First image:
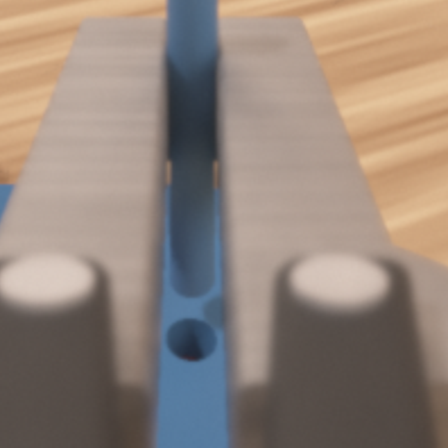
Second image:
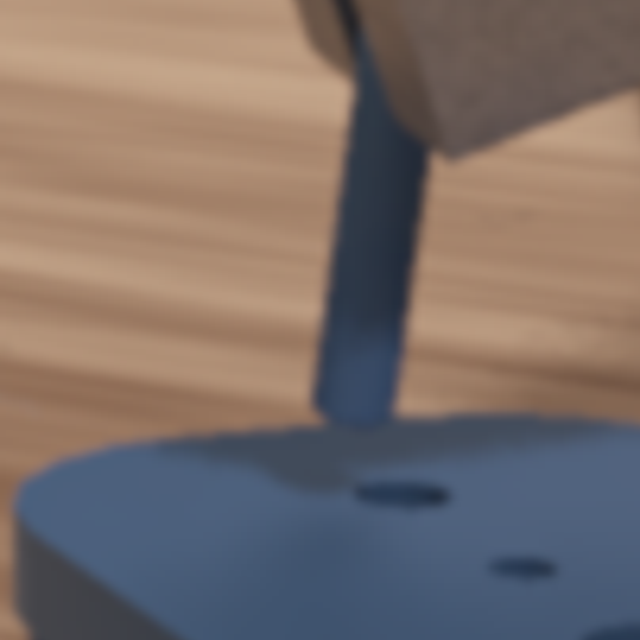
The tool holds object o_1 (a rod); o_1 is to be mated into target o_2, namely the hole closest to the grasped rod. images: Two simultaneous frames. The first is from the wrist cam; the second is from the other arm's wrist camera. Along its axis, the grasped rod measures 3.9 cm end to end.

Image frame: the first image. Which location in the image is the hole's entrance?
(191, 339)
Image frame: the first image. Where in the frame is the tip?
(192, 280)
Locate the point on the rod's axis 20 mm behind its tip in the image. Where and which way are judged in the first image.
(192, 127)
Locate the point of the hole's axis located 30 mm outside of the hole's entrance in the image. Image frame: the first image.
(220, 85)
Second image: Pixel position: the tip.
(351, 414)
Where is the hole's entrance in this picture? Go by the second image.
(403, 494)
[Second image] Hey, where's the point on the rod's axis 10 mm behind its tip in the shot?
(379, 216)
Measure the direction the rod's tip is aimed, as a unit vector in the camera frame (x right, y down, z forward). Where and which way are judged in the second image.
[-0.21, 0.92, 0.33]
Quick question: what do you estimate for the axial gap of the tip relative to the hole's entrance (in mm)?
4.3
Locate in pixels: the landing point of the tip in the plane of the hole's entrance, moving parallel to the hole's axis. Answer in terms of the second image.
(349, 500)
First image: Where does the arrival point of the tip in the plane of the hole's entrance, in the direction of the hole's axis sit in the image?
(188, 313)
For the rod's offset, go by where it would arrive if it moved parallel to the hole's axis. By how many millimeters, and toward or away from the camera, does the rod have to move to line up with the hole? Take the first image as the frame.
2.8 mm toward the camera.
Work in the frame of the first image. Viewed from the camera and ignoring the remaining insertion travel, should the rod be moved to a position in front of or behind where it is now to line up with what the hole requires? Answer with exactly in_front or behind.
in_front
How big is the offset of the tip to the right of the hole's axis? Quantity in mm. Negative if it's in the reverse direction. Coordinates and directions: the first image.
-0.5
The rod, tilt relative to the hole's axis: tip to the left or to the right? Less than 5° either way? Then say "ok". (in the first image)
ok
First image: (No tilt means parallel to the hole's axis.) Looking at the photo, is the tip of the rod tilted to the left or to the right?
To the right.
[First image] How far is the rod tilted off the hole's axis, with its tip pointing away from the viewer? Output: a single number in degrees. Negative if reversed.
5
